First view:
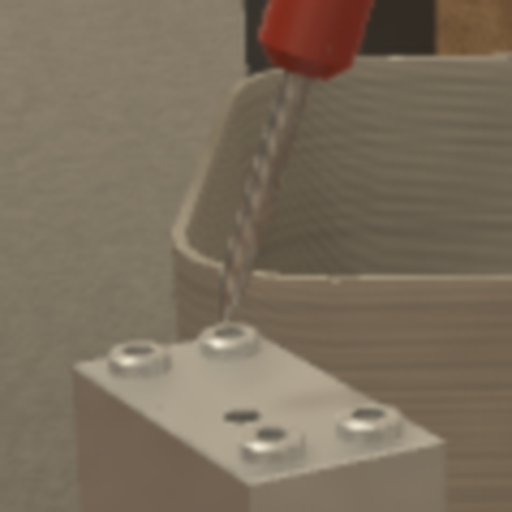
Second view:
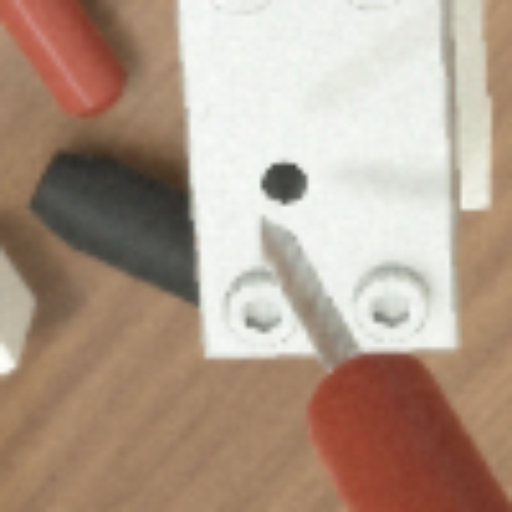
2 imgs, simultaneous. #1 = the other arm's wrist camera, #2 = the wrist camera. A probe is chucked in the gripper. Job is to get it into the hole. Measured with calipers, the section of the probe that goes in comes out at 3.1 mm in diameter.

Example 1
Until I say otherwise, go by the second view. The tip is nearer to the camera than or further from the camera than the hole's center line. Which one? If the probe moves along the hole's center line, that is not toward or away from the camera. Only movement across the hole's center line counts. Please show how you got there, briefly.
The second view: tip at (261, 217), hole at (284, 183)
The first view: tip at (220, 324), hole at (242, 416)
Let g be the gap along the axis, d the offset away from the second view's camera, and s the offset to the right in the second view
s ≈ -1.4 mm
In the second view it looks 3.0 mm out along the axis: 0.45 g + 0.89 d + 0.01 s = 3.0
In the first view it looks 9.4 mm out along the axis: 0.94 g - 0.33 d + 0.09 s = 9.4
Solving: g = 9.6 mm, d = -1.5 mm
Answer: nearer
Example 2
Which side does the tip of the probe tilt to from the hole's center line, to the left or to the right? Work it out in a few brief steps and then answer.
Tip at (261, 217)
30 mm back along its center line: (376, 417)
If it were straight, that would be at (231, 413)
The difference has a component of 145.1 px to the right
At about 14.12 px/mm, that's 145.1 / 14.12 = 10.3 mm
Its back end leans asin(10.3 / 30) = 20° that way, so its tip points to the left
Answer: left
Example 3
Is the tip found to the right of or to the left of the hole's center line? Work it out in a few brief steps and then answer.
Tip at (261, 217), hole at (284, 183)
Gap along the axis ≈ 9.6 mm
Pushed straight in, it lands at (270, 164)
Its miss has a component of 17.3 px to the left
Scale that way ≈ 12.01 px/mm
Offset = 17.3 / 12.01 = 1.4 mm
Answer: left
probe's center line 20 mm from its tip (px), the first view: (278, 137)
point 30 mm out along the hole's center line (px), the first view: (230, 131)
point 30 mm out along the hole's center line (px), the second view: (258, 365)
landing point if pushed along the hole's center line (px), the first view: (224, 413)
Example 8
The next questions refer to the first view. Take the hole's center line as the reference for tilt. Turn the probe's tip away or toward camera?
away
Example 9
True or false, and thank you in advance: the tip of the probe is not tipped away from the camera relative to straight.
True
